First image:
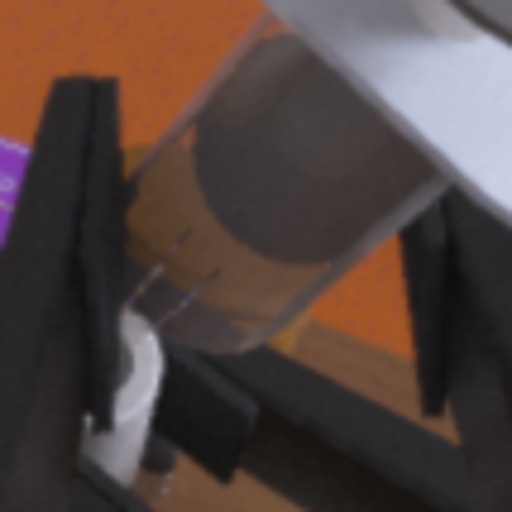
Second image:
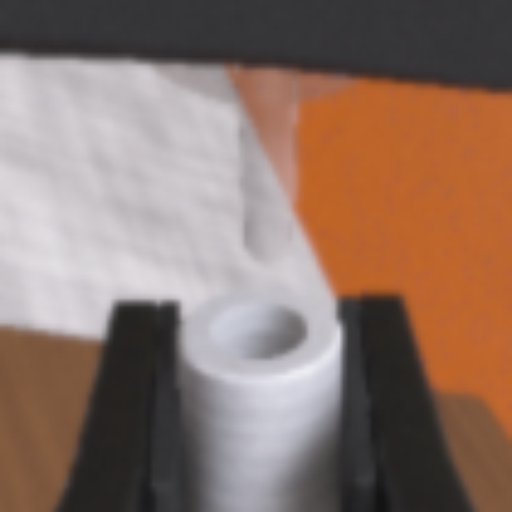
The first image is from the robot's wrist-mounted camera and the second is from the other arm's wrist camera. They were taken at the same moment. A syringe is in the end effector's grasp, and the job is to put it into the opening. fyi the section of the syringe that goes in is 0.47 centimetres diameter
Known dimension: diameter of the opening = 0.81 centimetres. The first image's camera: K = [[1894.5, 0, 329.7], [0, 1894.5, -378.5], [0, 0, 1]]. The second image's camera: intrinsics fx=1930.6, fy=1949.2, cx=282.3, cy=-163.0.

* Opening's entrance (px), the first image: (94, 361)
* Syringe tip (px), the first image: (132, 325)
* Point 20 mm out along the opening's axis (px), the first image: (113, 260)
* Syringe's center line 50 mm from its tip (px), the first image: (326, 126)
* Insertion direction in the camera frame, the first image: [-0.17, 0.73, 0.66]
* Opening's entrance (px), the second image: (258, 330)
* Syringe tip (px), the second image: (268, 244)
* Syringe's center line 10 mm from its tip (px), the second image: (267, 150)
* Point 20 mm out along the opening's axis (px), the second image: (253, 108)
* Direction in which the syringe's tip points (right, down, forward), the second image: [0.00, 0.82, 0.57]
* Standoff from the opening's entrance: 9.7 mm
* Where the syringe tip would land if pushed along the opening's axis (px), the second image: (270, 350)
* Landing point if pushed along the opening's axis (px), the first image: (122, 371)
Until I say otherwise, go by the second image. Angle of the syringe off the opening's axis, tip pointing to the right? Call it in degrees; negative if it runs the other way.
0
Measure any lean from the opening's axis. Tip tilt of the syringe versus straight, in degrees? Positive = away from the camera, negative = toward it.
+15°
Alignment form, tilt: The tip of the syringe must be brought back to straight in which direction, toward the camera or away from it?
The tip must be brought back 15° toward the camera.
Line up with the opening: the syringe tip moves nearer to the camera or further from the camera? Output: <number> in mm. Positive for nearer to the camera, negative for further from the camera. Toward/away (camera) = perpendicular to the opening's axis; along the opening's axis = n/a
-2.9
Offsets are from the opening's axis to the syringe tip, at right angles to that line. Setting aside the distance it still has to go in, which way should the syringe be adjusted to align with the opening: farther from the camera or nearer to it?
Farther
